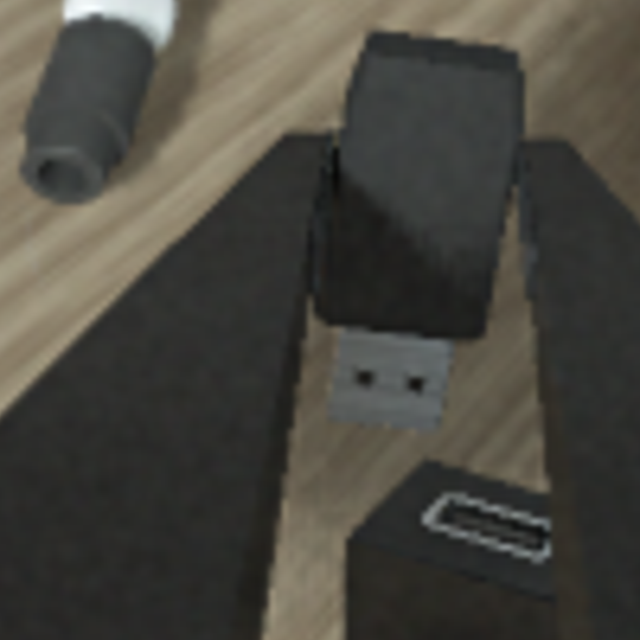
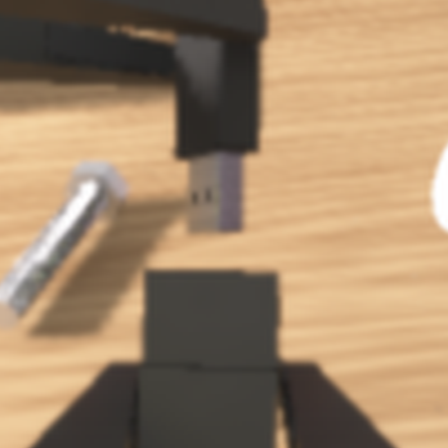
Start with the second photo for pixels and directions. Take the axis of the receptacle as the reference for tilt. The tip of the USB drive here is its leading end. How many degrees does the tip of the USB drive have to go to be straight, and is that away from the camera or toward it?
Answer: 8°, toward the camera
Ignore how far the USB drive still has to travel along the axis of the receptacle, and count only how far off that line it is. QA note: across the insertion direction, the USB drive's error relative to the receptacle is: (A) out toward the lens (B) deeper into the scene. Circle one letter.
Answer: B
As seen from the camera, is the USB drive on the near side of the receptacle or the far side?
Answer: far
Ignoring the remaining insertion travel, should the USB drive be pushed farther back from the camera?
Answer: No.
